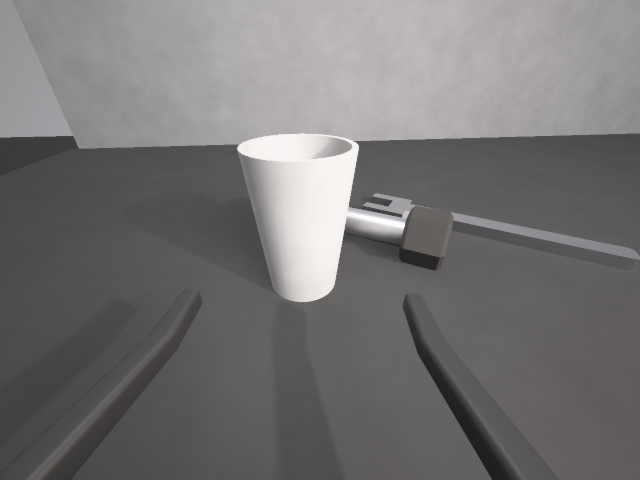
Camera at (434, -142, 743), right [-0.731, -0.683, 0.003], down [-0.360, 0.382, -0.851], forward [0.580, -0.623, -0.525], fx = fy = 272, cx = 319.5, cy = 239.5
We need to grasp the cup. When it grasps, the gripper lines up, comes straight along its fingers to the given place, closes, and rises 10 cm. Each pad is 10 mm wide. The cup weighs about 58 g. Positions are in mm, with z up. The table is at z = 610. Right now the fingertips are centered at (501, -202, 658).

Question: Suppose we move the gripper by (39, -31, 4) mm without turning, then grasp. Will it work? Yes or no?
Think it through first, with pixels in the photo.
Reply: Open fingertips: (218, 233) and (370, 236)
Their height above the table: 52 mm
Way in: clear.
The fingers overlap it by 8 mm from their tips.
They meet a corner or a slope.
That's too steep for friction to hold.
Answer: No

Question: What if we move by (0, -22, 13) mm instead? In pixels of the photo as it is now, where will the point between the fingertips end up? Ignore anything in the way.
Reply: (335, 255)

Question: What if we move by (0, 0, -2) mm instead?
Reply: (301, 302)

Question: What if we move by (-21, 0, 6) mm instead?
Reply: (338, 315)

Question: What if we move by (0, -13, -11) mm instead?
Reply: (321, 302)
